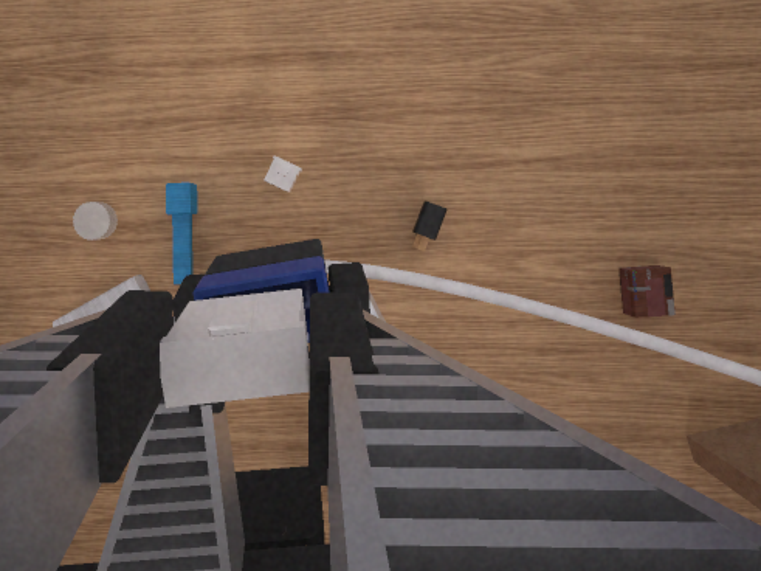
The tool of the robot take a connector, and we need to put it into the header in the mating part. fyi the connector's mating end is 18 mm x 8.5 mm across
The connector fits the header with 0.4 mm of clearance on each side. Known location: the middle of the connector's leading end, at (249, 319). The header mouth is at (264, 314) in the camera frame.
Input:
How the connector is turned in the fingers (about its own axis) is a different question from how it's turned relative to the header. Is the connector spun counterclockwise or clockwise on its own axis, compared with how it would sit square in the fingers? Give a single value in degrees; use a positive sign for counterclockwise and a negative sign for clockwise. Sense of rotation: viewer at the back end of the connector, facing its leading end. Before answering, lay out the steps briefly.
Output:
Across its leading end, its midline runs from (193, 325) to (304, 313)
Square in the fingers, that would run from (193, 318) to (305, 320)
So it's rolled about 8° counterclockwise
=> 8
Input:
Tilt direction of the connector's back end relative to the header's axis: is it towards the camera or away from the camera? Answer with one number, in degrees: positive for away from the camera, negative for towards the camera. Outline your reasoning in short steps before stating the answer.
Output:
If it were straight, the connector would be seen about 21° from end-on
It's seen about 21° from end-on
Its back end leans 21 - 21 = 0°
=> 0
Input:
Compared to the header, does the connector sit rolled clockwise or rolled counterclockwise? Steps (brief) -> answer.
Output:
Across its leading end, its midline runs from (193, 325) to (304, 313)
Matched to the header, that would run from (194, 328) to (304, 310)
So it's rolled about 3° clockwise
=> Clockwise
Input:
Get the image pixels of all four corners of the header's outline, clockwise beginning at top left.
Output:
(203, 297), (315, 278), (325, 331), (214, 350)
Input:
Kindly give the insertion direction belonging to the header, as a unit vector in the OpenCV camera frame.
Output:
[-0.01, -0.16, 0.99]
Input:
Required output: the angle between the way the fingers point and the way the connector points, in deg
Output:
0
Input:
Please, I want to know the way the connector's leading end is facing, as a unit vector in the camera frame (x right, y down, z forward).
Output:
[0.00, -0.16, 0.99]
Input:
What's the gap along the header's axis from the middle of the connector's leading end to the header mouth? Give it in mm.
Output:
2.3 mm
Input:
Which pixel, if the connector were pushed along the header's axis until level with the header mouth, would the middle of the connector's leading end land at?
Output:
(250, 314)
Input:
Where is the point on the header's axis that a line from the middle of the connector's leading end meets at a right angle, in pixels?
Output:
(263, 319)
